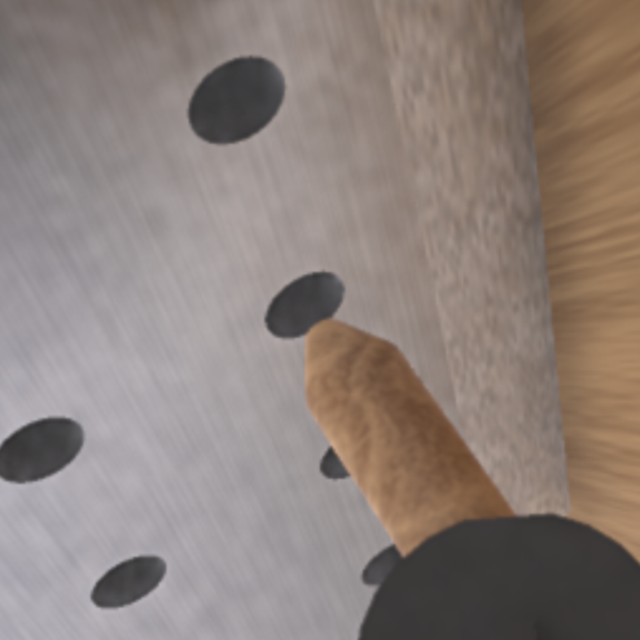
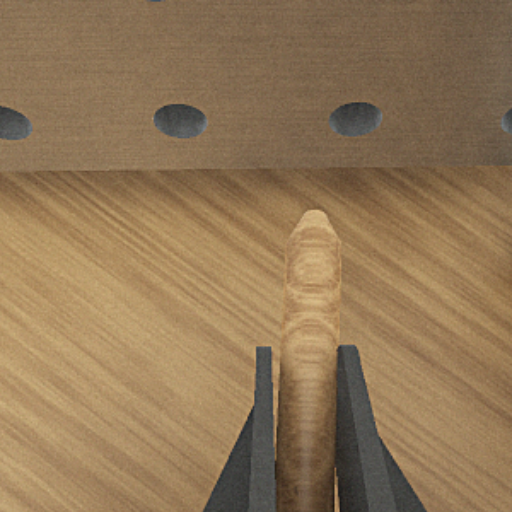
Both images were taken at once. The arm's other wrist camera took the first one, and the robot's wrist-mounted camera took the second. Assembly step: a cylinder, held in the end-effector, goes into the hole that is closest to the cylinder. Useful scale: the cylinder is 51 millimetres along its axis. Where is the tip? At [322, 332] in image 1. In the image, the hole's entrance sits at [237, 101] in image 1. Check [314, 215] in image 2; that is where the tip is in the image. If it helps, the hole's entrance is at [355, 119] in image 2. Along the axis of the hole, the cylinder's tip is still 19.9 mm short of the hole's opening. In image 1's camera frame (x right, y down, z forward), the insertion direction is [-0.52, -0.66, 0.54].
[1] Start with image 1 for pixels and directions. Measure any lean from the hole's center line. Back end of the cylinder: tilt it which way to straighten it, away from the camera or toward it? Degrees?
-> Toward the camera, 4°

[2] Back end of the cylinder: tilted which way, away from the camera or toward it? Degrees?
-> Away from the camera, 4°

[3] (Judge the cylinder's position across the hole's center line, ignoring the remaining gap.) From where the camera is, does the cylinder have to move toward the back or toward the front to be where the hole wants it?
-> front

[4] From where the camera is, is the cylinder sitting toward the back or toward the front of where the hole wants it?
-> back

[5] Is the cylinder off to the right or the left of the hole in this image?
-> The left

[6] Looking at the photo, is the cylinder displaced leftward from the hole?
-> Yes

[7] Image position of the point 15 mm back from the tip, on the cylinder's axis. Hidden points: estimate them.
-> [416, 472]

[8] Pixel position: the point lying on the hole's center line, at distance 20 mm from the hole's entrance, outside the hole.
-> [350, 250]

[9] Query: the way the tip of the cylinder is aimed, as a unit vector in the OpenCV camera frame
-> [-0.52, -0.70, 0.49]

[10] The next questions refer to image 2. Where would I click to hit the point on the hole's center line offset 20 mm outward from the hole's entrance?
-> [361, 227]

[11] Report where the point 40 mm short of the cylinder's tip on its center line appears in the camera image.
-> [305, 468]

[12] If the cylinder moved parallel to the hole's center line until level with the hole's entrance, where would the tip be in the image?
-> [310, 104]

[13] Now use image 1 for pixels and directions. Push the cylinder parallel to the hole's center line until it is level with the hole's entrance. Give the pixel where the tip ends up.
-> [217, 183]
